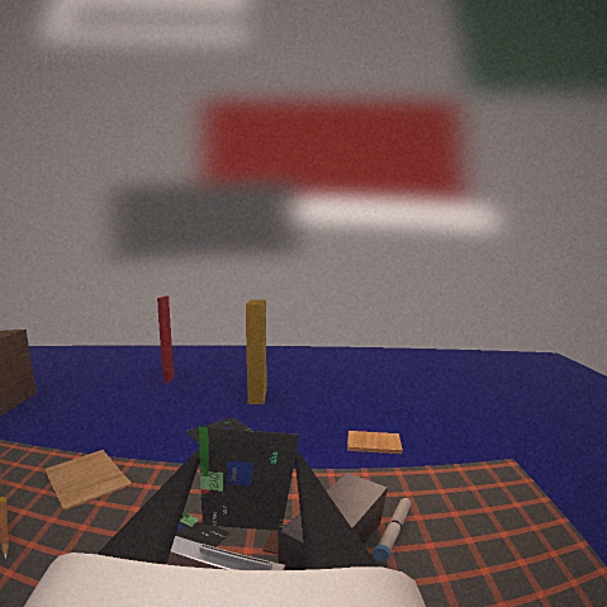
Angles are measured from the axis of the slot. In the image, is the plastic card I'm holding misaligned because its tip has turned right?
No
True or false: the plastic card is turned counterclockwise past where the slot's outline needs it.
True
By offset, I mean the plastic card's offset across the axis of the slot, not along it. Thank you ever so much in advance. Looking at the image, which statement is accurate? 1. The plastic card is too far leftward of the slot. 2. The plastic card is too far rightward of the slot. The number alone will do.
2
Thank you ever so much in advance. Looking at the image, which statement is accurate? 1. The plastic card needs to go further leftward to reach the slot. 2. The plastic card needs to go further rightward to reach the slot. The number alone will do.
1
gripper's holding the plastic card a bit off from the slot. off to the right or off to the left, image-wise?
to the right
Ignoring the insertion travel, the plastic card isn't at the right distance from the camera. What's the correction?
Move it farther from the camera.
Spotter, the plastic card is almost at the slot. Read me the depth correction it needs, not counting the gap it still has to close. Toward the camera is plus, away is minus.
-4.7 mm
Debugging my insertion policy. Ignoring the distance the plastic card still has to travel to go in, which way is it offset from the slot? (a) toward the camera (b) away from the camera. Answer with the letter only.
a
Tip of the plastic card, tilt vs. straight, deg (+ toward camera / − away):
-11°
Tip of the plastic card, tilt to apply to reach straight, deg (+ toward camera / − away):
11°
